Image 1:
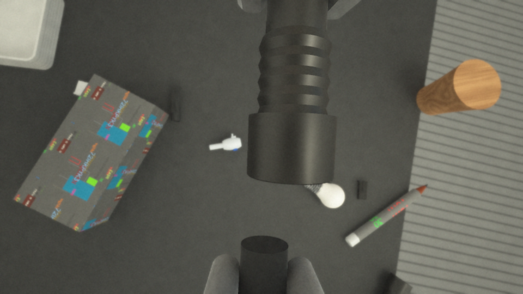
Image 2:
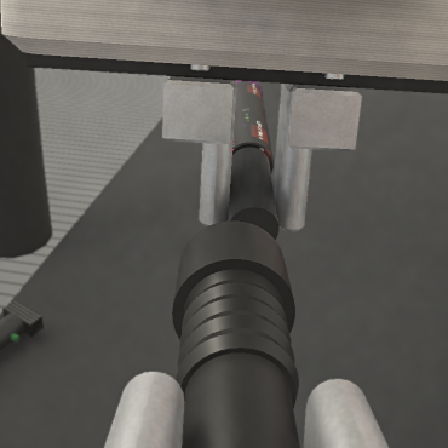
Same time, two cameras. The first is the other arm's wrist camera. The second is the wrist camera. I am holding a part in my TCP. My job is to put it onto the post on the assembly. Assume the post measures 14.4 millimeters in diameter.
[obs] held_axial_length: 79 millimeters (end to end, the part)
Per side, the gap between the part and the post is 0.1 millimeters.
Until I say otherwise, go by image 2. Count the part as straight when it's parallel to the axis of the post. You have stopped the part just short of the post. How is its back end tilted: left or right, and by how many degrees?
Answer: Right, 2°

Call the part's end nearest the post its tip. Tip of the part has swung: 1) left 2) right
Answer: 1

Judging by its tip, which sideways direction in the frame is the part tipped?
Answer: Left

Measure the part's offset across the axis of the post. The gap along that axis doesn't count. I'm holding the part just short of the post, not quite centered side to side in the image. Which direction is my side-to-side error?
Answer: Leftward.

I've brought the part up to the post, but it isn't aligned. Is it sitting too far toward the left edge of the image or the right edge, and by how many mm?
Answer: The left edge, 5.8 mm

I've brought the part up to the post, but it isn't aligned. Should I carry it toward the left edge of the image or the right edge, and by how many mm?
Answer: The right edge, 5.8 mm

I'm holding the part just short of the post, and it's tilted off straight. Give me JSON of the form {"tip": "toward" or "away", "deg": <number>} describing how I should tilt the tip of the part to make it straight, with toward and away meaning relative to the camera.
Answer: {"tip": "toward", "deg": 6}

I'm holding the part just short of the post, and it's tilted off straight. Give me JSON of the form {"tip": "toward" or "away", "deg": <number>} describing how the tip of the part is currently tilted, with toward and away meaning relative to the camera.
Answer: {"tip": "away", "deg": 6}

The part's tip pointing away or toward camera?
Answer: away

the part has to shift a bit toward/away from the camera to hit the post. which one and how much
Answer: away, 3.1 mm

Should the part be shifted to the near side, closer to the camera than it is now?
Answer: No

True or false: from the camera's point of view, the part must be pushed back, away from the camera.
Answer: True
